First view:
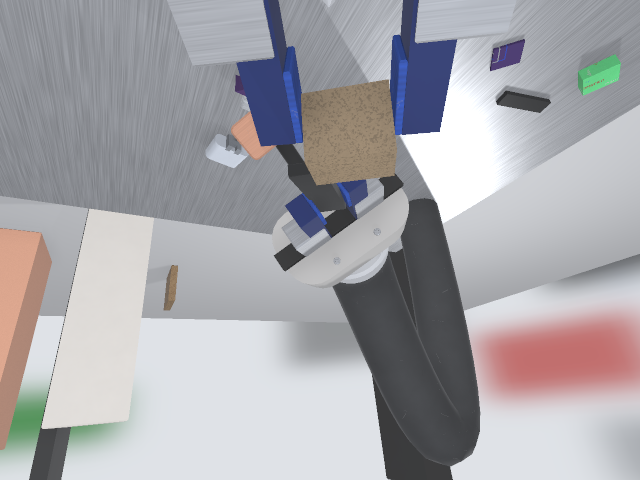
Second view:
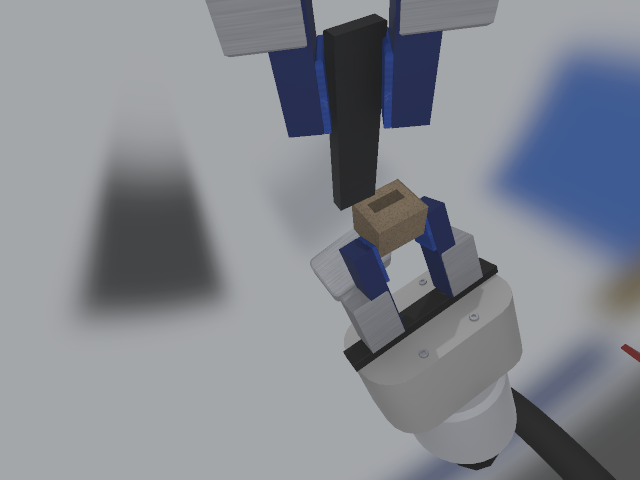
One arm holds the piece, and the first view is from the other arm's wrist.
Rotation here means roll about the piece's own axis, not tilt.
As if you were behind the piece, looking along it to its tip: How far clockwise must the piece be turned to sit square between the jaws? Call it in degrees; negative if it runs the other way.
31
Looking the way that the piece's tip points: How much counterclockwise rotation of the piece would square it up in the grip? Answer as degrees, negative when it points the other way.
-31
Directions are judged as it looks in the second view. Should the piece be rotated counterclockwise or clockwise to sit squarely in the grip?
clockwise
